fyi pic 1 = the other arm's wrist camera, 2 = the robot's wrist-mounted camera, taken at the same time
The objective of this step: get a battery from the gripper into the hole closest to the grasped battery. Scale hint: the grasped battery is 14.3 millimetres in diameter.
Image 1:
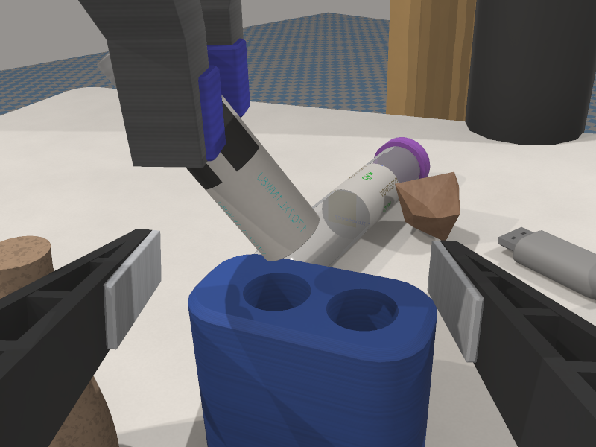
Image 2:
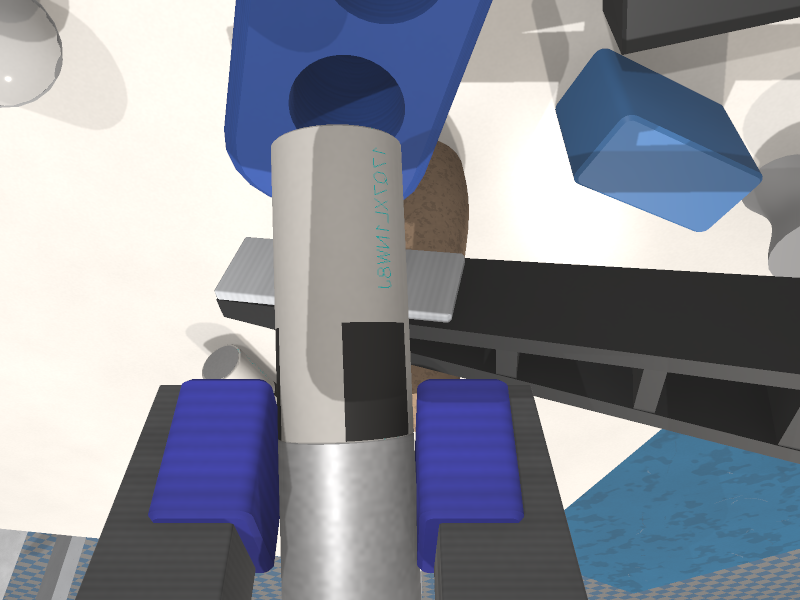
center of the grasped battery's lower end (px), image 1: (292, 238)
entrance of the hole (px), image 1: (276, 291)
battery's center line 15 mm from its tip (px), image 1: (247, 184)
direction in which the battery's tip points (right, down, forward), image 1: [0.59, 0.72, 0.35]
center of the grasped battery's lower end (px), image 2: (336, 146)
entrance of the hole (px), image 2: (347, 109)
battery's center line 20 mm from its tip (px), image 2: (342, 326)
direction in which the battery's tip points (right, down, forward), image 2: [-0.04, -0.99, 0.10]
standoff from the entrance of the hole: 13.2 mm
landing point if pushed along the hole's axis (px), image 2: (343, 81)
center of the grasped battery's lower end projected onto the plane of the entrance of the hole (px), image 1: (294, 291)
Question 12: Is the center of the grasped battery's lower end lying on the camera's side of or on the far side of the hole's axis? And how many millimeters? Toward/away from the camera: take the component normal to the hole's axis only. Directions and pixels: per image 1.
0.4 mm to the camera's side
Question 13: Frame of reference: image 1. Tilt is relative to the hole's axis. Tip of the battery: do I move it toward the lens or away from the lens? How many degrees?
Away from the lens, 3°
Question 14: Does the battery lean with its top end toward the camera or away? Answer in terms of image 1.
away
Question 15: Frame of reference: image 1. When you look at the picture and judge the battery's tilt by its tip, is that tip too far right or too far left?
The tip is too far right.
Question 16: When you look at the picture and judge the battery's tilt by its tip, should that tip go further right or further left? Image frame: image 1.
The tip should go further left.
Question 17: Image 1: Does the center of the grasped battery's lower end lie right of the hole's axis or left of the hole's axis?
right
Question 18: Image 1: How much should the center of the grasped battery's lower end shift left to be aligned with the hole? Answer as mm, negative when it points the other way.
+3.9
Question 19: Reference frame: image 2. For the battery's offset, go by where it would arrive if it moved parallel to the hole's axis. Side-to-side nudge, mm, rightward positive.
0.8 mm
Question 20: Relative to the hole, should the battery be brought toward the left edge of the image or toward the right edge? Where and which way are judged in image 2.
It should be brought toward the right edge.
